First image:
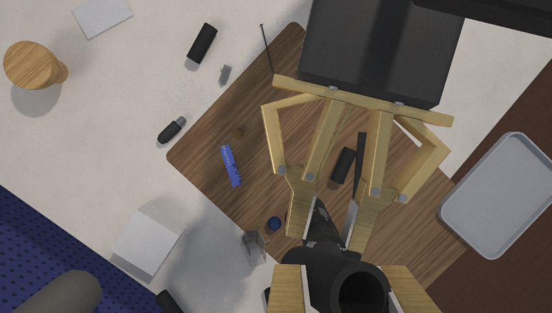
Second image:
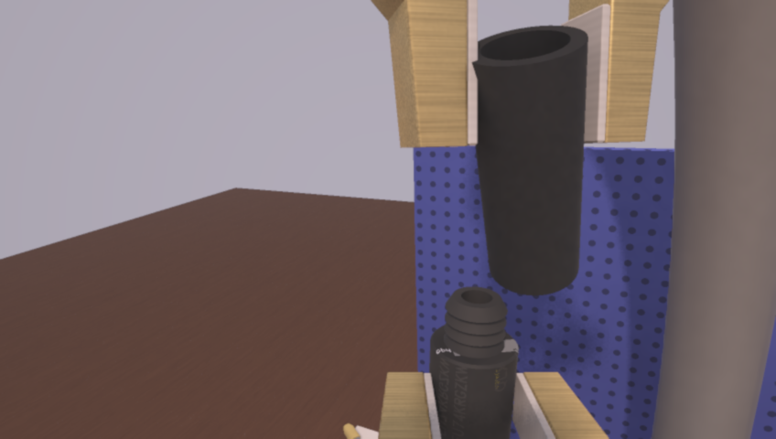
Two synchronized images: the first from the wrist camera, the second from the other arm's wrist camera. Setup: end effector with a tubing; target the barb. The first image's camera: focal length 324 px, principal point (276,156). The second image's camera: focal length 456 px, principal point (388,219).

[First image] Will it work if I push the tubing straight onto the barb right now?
No. Swing the tubing's rear end 19.8° to the left and 11.6° further from the camera, pivoting on its leading end. Shift the tubing 13.7 mm to the right and 3.8 mm further from the camera. Then guide it straight on.

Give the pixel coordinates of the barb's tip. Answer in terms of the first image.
(329,263)

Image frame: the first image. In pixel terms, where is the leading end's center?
(301,269)

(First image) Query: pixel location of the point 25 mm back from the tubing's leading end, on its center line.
(323,279)

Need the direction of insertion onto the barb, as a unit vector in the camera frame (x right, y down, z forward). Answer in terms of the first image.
[0.01, -0.10, 0.99]

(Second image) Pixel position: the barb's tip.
(476,296)

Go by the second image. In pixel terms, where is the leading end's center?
(532,265)

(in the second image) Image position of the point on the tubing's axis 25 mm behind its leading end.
(529,180)

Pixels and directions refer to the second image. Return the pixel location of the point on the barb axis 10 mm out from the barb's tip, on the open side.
(479,258)

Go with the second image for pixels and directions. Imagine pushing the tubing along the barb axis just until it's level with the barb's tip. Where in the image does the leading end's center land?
(529,292)

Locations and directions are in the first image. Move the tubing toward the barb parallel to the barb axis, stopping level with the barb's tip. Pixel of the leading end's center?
(300,262)

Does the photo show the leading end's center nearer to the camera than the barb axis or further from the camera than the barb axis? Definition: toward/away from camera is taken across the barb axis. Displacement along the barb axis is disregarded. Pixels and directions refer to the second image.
Further

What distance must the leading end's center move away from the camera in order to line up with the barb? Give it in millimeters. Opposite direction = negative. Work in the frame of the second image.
-6.5
